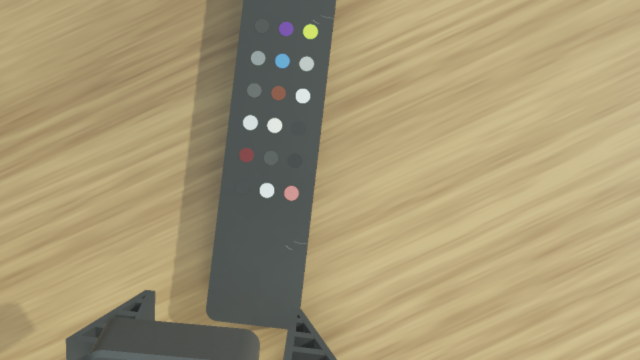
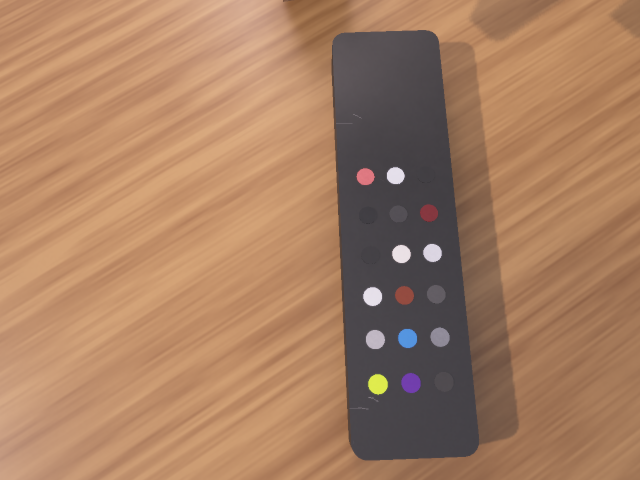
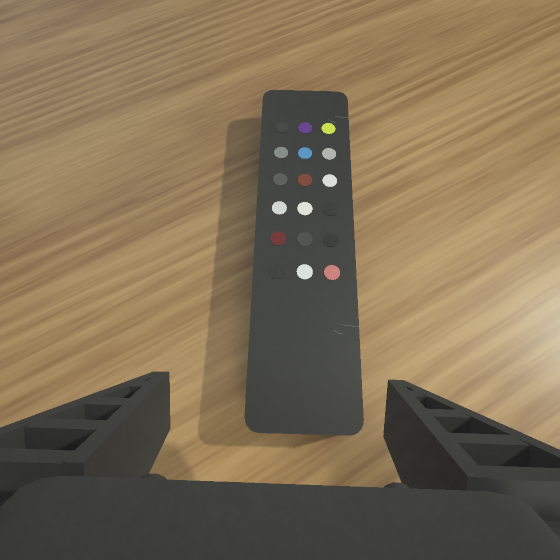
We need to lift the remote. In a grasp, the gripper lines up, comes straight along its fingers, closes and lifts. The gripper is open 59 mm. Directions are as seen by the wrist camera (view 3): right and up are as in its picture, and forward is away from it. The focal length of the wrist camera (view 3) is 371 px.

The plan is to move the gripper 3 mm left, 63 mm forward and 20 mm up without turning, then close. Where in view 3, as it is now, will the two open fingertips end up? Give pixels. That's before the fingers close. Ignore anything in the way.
(205, 309) and (338, 313)

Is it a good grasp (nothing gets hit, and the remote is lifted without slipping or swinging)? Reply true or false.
false

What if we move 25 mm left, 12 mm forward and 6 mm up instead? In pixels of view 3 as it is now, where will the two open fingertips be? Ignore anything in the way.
(101, 366) and (293, 373)

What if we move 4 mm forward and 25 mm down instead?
(173, 486) and (381, 493)

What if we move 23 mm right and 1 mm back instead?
(254, 401) and (471, 409)

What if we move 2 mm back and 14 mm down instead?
(167, 456) and (387, 464)

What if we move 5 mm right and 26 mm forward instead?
(205, 376) and (377, 382)

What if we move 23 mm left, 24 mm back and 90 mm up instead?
(27, 8) and (309, 17)
